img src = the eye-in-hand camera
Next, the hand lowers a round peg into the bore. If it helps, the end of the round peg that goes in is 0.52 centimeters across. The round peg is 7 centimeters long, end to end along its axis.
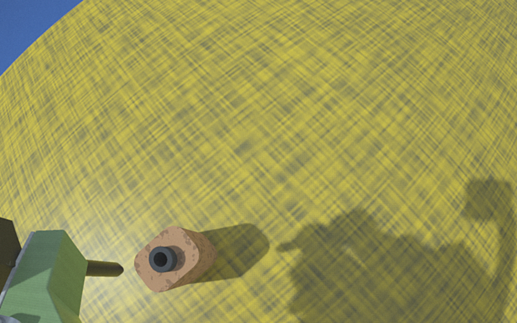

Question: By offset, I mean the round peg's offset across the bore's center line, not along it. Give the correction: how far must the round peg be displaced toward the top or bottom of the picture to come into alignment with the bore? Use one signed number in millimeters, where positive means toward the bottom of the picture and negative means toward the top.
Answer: -3.5 mm
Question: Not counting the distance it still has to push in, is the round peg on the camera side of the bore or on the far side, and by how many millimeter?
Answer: On the far side, 4.5 mm.
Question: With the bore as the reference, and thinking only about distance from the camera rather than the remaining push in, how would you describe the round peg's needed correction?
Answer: Closer to the camera
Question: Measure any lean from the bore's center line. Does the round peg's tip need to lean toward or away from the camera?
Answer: It needs to lean away from the camera.
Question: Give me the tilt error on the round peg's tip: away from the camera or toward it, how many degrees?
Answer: Toward the camera, 4°
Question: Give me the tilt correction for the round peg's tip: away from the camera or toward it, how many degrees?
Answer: Away from the camera, 4°
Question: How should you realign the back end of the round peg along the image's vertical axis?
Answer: Tilt it down
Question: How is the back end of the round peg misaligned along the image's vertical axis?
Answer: Tilted up
